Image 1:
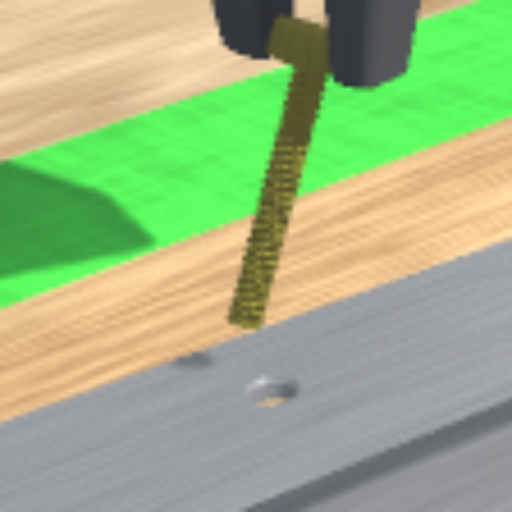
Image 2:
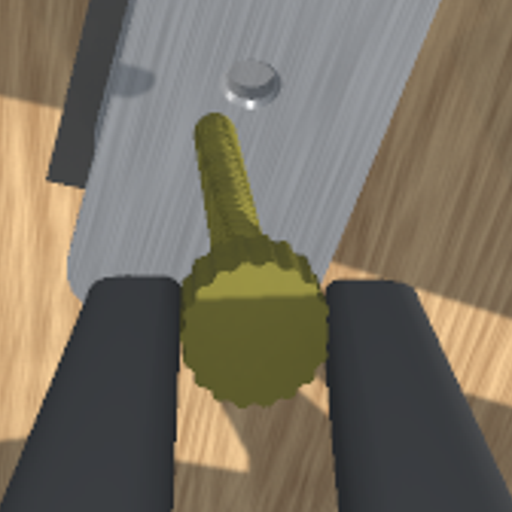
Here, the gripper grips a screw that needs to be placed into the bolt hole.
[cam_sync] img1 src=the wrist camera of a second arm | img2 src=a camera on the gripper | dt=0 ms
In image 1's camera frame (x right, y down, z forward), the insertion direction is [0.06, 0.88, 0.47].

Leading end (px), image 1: [244, 323]
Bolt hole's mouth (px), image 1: [271, 390]
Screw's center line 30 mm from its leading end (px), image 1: [316, 48]
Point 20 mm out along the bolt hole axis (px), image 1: [254, 218]
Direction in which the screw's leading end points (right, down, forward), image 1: [-0.27, 0.92, 0.29]
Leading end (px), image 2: [214, 132]
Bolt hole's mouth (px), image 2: [251, 84]
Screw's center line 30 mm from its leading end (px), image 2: [252, 318]
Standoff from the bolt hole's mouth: 7.0 mm
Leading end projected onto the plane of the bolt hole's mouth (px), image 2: [217, 82]
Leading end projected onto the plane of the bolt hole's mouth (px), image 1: [250, 381]
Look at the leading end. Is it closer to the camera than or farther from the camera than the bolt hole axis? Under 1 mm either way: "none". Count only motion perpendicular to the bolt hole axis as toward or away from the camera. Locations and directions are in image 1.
Farther
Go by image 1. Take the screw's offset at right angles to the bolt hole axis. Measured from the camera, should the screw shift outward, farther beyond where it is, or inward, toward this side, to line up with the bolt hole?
Inward
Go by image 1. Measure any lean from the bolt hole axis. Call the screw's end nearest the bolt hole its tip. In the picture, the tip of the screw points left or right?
left
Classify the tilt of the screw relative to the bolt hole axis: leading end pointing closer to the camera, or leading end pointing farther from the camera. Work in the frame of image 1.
Closer
